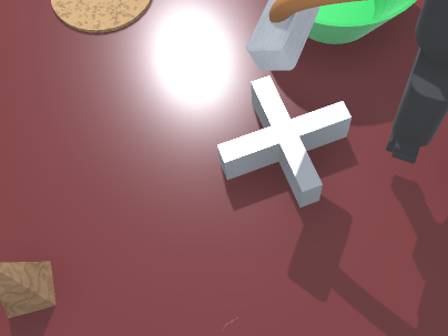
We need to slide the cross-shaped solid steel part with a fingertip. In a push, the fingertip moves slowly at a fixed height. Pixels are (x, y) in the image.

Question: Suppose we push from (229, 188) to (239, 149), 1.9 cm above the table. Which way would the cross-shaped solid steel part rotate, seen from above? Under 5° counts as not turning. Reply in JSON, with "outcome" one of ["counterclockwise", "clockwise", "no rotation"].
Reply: {"outcome": "clockwise"}
